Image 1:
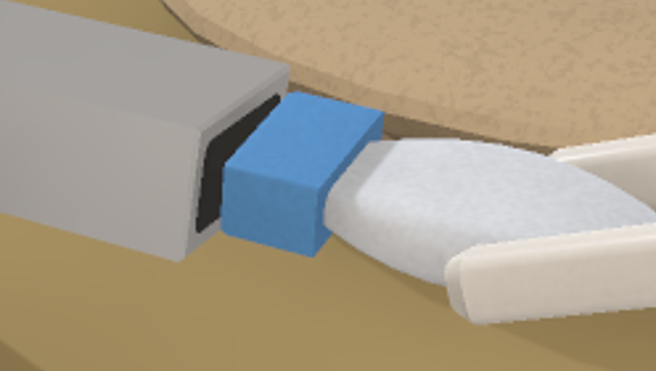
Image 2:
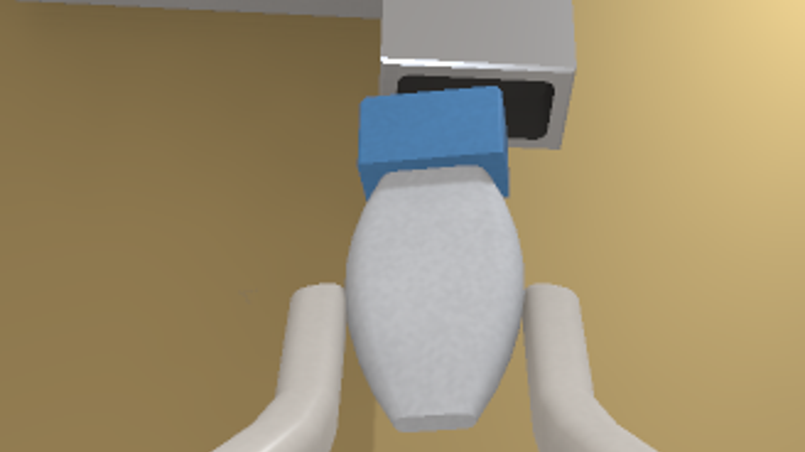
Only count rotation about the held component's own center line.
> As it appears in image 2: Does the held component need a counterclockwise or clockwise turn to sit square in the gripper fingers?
clockwise
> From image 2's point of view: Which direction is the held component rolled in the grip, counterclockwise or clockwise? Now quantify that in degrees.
counterclockwise, 7°
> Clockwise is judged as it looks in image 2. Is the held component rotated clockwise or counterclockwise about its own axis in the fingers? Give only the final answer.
counterclockwise
